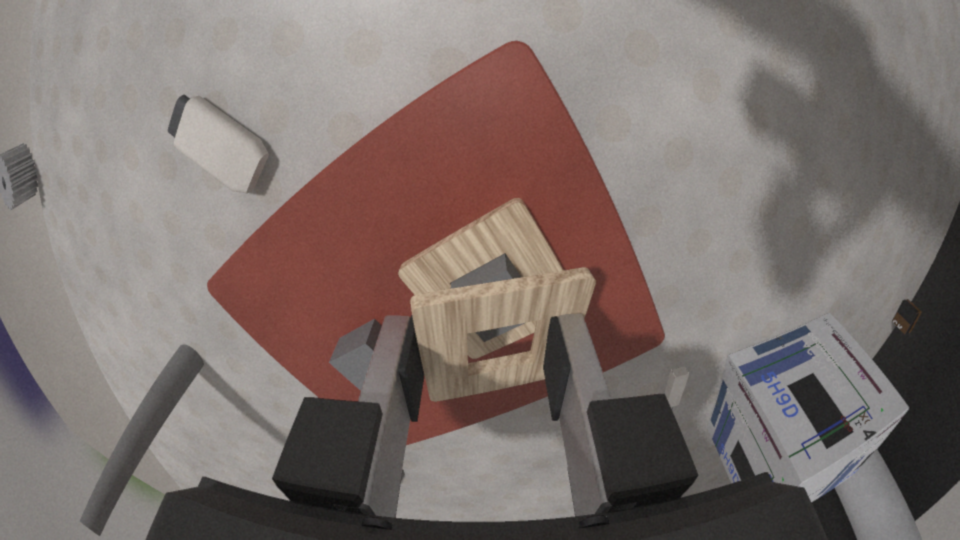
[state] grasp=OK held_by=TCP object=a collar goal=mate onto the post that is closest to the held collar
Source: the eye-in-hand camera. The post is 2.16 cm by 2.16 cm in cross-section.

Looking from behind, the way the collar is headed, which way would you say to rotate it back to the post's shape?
Counterclockwise.
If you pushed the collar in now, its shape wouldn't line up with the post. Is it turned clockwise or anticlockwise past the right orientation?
It's turned clockwise past it.
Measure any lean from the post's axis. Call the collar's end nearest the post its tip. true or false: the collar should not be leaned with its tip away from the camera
false
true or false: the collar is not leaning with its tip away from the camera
true
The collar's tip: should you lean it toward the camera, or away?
away
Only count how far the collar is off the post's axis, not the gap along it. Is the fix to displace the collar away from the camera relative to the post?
No
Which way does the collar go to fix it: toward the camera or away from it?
Toward the camera, 2.2 mm.
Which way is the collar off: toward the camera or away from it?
Away from the camera, 2.2 mm.
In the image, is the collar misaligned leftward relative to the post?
No
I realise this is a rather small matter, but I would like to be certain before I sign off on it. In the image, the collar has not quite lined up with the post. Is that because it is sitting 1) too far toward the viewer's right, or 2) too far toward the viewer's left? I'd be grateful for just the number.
1
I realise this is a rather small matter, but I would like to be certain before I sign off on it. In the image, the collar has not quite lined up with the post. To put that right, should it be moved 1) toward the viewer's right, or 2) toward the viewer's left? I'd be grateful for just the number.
2
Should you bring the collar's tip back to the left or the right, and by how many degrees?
The right, 12.5°
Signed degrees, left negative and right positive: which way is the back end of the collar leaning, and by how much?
+12.5°
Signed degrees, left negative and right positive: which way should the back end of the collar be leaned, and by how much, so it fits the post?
-12.5°
